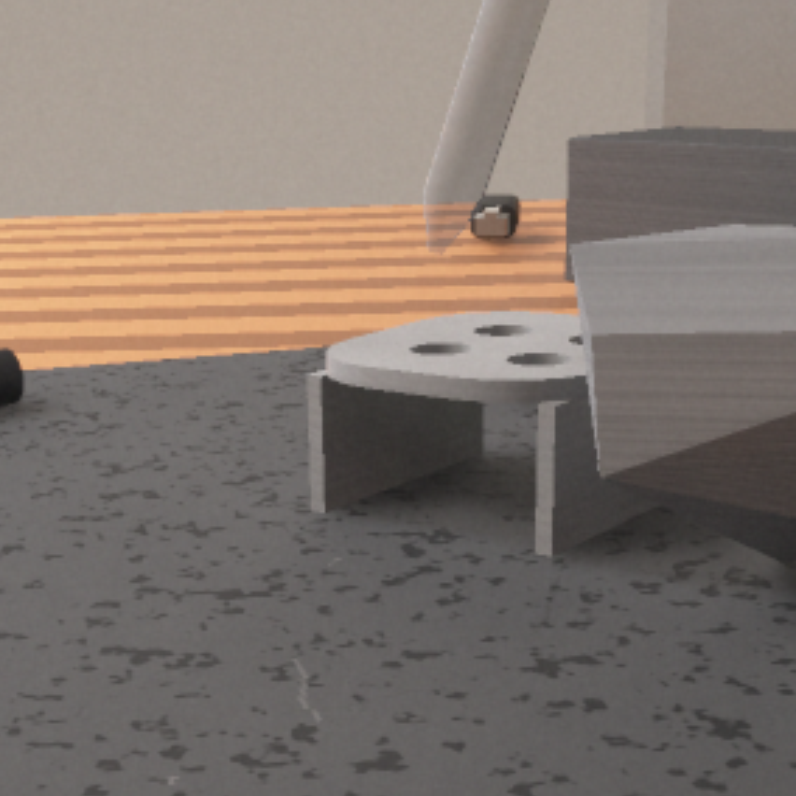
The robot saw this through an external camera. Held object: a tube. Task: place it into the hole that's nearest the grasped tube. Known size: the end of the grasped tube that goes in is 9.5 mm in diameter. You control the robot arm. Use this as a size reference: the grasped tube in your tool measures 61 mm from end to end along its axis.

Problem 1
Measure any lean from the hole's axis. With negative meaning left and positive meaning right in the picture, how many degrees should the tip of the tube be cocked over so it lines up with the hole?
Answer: 18°

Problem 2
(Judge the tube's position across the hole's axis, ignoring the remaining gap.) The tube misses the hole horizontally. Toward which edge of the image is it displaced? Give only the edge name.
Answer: left

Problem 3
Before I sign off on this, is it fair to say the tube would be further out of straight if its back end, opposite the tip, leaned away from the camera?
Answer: No
